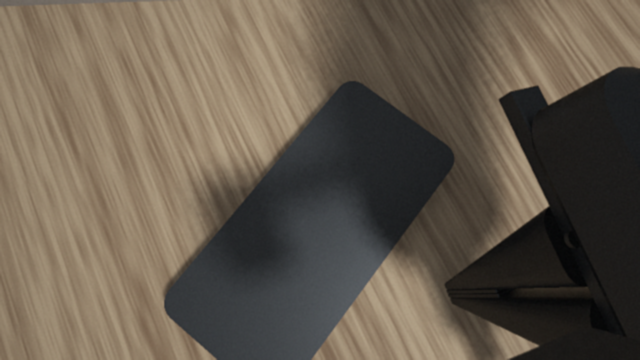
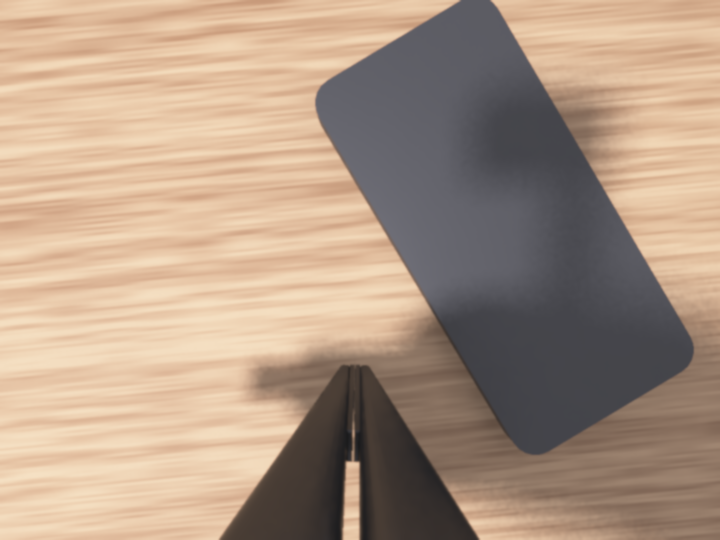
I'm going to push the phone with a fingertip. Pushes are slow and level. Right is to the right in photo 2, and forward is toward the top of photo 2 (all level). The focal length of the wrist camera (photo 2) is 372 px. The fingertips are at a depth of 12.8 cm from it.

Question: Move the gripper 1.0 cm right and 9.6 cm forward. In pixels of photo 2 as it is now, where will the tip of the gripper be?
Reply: (383, 96)

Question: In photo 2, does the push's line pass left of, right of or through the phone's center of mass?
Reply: Left of it

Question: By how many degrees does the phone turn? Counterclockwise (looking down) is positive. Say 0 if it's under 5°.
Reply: -17

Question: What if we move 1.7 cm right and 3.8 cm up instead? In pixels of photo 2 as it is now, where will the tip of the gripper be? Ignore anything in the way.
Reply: (423, 424)

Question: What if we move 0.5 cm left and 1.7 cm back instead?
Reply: (340, 425)
